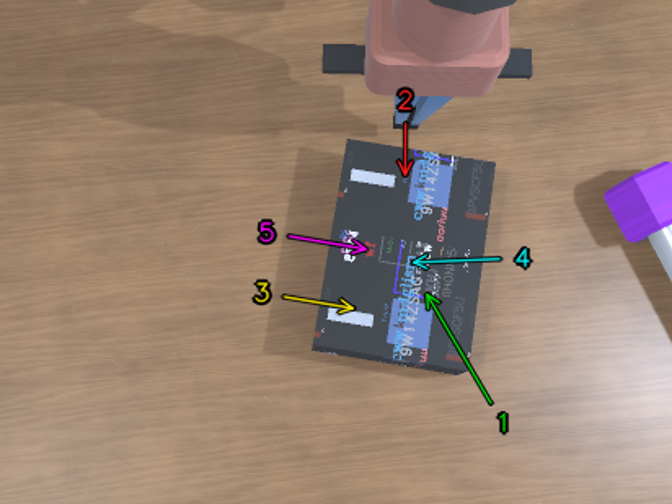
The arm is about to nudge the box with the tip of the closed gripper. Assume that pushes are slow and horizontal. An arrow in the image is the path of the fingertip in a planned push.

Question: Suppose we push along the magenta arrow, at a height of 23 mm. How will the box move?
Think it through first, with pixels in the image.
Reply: The push goes from [289, 236] to [365, 249].
In the image, it goes mostly right.
The center of mass is at [402, 257].
The push's line passes through the center of mass.
Pushing right, through the center of mass, slides it with almost no turn.
Answer: It slides along with almost no turn.
